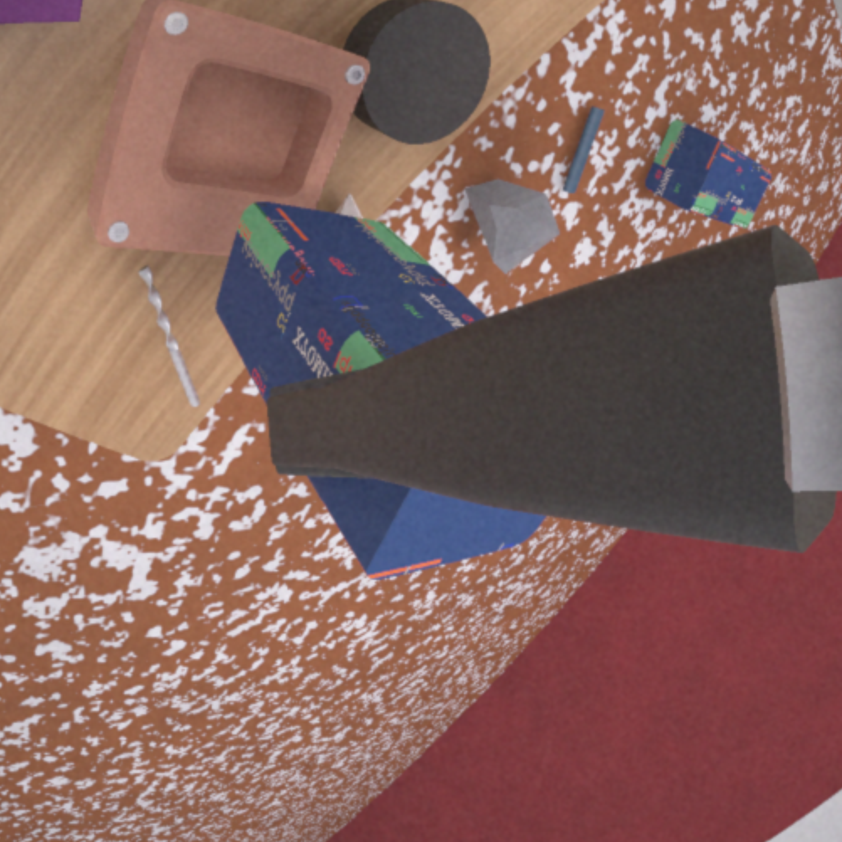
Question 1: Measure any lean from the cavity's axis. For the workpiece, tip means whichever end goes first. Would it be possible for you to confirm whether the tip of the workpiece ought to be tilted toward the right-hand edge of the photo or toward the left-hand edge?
It ought to be tilted toward the left-hand edge.
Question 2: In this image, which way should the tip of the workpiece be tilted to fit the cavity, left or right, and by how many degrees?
Left, 3 degrees
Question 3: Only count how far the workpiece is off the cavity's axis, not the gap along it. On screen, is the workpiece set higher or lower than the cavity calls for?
lower
